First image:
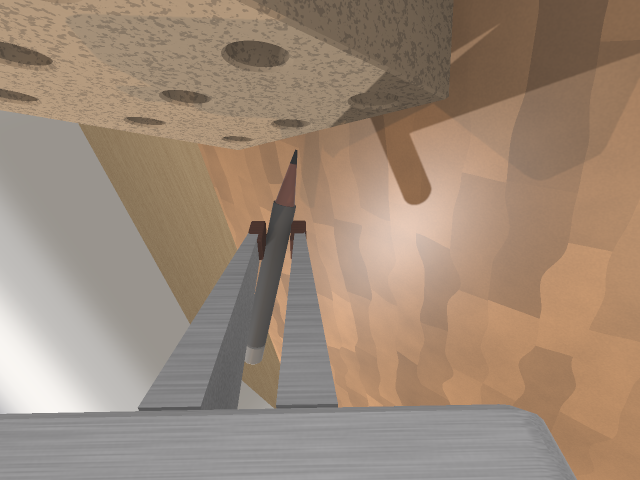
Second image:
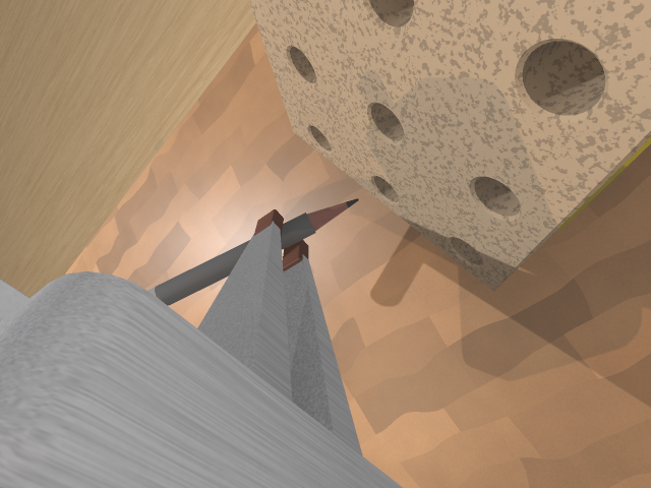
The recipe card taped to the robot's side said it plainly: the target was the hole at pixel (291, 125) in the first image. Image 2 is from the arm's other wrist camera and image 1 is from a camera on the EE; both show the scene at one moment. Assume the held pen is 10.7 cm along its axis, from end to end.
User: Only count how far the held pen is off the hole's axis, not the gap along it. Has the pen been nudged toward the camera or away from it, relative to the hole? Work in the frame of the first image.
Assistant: Away from it

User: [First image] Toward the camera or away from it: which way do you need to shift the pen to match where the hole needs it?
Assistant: Toward

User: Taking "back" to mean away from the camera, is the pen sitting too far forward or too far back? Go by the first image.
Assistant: too far back

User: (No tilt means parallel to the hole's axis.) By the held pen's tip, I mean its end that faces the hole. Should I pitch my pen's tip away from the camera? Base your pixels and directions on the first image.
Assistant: Yes.

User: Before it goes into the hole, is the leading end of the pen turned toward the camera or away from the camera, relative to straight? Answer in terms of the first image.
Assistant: toward

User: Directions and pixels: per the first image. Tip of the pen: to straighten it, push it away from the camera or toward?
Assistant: Away

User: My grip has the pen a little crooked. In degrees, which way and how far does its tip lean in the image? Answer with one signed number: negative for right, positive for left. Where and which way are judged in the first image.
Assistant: -11°

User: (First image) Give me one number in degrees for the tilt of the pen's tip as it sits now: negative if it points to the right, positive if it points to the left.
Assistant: -11°

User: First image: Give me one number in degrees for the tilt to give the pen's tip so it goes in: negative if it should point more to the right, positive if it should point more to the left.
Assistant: +11°

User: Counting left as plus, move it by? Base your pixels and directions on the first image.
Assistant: 2.0 mm
